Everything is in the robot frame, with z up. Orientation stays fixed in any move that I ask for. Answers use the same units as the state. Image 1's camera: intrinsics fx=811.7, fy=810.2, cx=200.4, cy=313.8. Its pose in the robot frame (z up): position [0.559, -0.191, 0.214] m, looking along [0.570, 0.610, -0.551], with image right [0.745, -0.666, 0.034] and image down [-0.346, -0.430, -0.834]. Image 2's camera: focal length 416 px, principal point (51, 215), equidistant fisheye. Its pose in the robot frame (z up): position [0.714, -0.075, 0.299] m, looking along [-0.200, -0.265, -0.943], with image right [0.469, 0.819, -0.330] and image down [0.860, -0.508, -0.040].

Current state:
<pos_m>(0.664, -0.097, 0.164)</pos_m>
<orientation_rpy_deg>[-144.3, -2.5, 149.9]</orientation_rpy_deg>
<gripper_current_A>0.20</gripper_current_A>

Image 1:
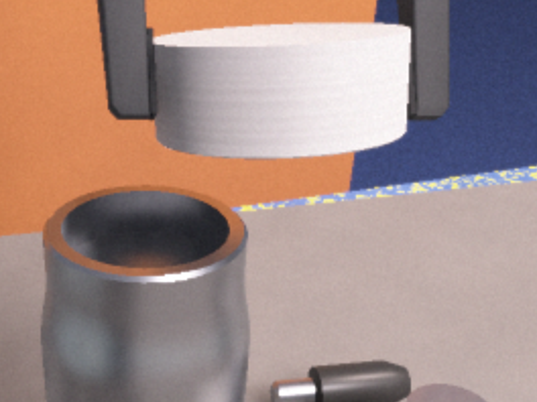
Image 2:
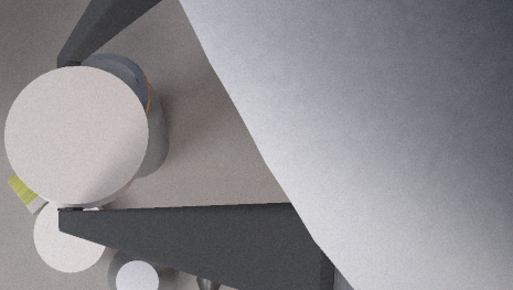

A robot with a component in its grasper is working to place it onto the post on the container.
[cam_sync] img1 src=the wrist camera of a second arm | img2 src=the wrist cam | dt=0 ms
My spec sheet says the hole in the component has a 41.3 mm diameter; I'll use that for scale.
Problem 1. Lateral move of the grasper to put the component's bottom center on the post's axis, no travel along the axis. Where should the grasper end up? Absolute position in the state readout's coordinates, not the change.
(0.645, -0.081, 0.164)
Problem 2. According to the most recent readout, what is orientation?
[-144.3, -2.5, 149.9]
